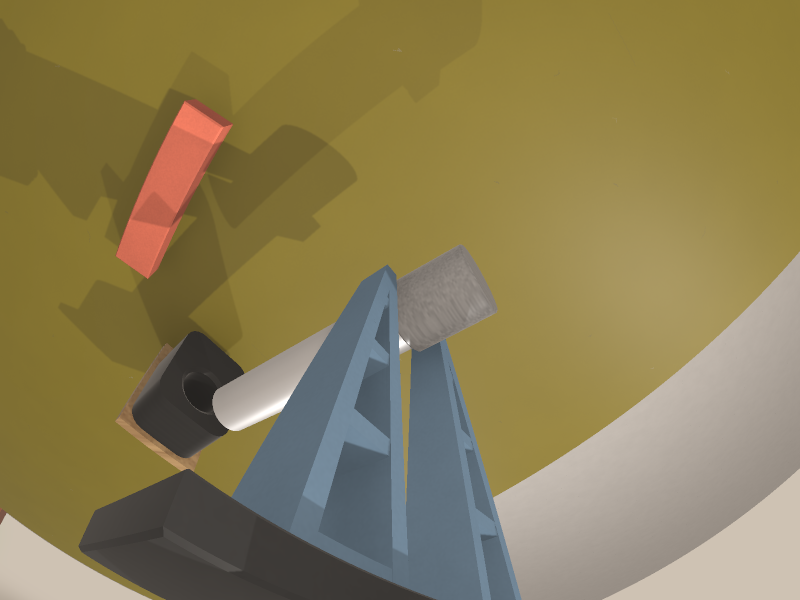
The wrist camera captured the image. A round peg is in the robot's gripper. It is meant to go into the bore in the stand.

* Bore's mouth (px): (204, 389)
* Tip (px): (230, 408)
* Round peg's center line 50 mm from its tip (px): (332, 356)
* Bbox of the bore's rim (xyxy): [185, 370, 222, 410]
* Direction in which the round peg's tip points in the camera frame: [-0.84, 0.47, 0.28]
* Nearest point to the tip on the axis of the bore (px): (220, 377)
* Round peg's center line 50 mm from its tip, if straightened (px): (325, 341)
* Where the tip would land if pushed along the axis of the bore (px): (214, 420)

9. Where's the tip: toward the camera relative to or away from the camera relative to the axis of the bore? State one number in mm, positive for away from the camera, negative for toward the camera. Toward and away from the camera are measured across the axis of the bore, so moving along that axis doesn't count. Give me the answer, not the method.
-5.8

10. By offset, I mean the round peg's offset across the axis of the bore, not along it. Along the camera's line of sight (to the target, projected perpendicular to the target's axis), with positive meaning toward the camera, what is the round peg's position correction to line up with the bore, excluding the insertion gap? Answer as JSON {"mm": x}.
{"mm": -5.8}

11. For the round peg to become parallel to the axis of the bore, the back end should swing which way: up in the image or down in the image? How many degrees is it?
Up, 6°

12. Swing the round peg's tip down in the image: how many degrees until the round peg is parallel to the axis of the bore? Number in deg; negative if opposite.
6

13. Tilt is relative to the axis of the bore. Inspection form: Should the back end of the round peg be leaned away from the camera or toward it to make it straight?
The back end should be leaned 2° away from the camera.

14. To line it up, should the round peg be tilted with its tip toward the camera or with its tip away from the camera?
Tilt it 2° with its tip toward the camera.

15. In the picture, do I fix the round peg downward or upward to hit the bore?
Fix it upward in the picture.

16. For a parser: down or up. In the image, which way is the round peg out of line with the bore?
down
